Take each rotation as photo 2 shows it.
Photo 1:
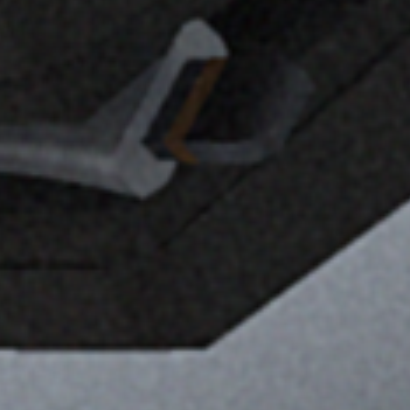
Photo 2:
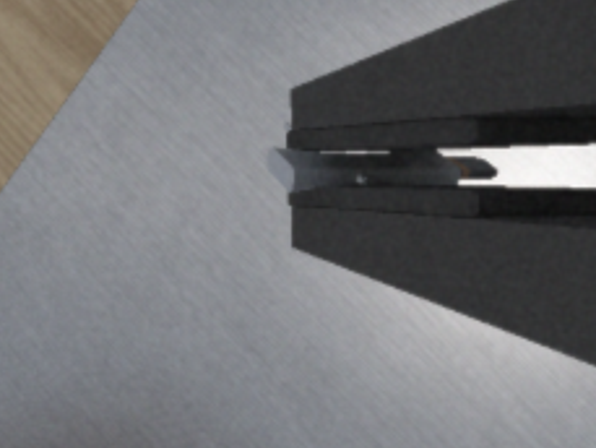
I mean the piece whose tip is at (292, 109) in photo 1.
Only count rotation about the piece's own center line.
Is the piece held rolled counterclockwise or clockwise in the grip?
clockwise
